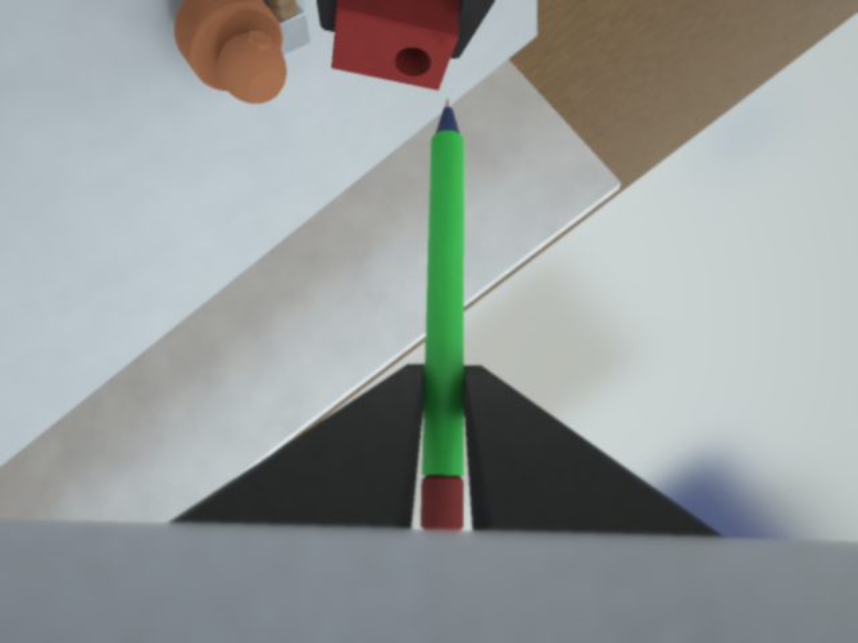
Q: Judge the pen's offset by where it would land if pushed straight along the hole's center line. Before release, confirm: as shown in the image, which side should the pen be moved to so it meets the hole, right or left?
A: Left
